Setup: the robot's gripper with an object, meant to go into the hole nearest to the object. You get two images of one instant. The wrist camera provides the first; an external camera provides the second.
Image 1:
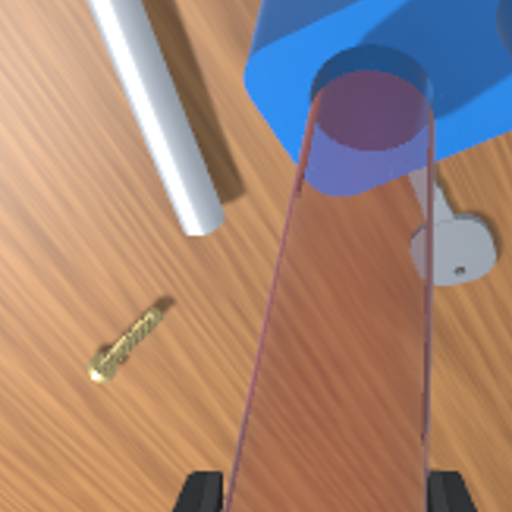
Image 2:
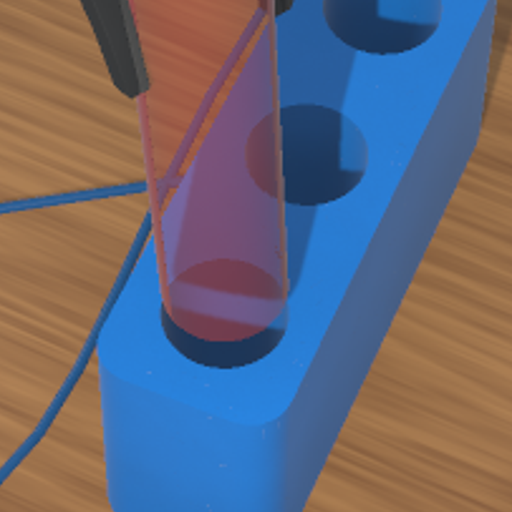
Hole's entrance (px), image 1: (371, 99)
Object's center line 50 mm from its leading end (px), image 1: (353, 278)
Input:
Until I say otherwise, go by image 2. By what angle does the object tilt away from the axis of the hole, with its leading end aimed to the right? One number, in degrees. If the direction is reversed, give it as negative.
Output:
3
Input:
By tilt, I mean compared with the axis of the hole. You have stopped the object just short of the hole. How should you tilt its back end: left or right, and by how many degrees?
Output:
Right, 3°
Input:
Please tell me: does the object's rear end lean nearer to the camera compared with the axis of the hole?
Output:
Yes
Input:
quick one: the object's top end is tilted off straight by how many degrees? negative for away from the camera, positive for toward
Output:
+2°
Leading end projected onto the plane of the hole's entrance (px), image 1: (371, 99)
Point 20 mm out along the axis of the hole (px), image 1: (371, 149)
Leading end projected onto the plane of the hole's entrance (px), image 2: (224, 313)
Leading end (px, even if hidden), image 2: (224, 288)
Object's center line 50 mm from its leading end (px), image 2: (213, 161)
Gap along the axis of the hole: 10 mm
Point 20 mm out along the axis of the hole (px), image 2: (224, 263)
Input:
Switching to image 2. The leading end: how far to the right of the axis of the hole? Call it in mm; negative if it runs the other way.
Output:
0
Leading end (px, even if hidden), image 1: (371, 123)
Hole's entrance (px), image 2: (224, 313)
